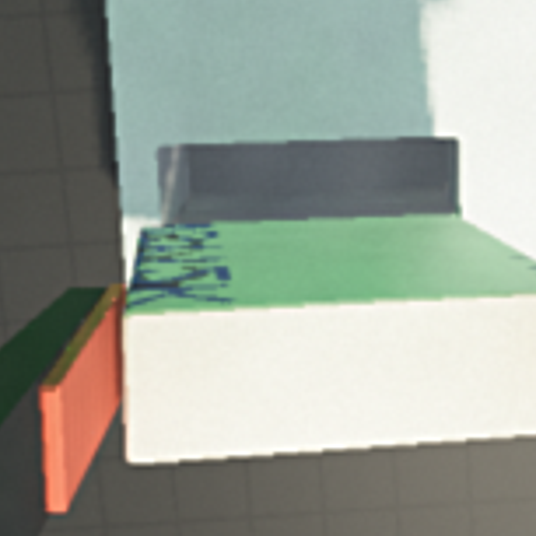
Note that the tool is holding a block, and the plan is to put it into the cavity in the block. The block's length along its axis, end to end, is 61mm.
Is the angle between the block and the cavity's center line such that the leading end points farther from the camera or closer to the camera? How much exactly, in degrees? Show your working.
Leading end at x=304, y=269
50 mm back along its center line: x=352, y=348
If it were straight, that would be at x=285, y=392
The difference has a component of 50.7 px closer to the camera
At about 7.4 px/mm, that's 50.7 / 7.4 = 6.9 mm
Its rear end leans asin(6.9 / 50) = 8° that way, so its leading end points farther from the camera
Answer: Farther, 8 deg

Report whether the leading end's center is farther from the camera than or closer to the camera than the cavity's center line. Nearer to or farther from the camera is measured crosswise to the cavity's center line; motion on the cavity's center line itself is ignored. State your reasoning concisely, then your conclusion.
Leading end at x=304, y=269, cavity at x=309, y=188
Gap along the axis ≈ 17.2 mm
Pushed straight in, it lands at x=308, y=241
Its miss has a component of 52.9 px farther from the camera
Scale that way ≈ 5.14 px/mm
Offset = 52.9 / 5.14 = 10.3 mm
Answer: Farther

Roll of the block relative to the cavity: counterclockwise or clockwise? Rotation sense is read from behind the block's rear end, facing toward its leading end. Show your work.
Across its leading end, its midline runs from x=142, y=277 to x=458, y=263
Matched to the cavity, that would run from x=142, y=282 to x=457, y=258
So it's rolled about 2° clockwise
Answer: Clockwise
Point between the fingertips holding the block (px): x=356, y=333
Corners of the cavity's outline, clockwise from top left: x=155, y=145, x=460, y=135, x=461, y=230, x=162, y=240
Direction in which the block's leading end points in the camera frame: [-0.17, -0.06, 0.98]
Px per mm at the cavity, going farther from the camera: 5.2
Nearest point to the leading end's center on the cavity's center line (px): x=305, y=211
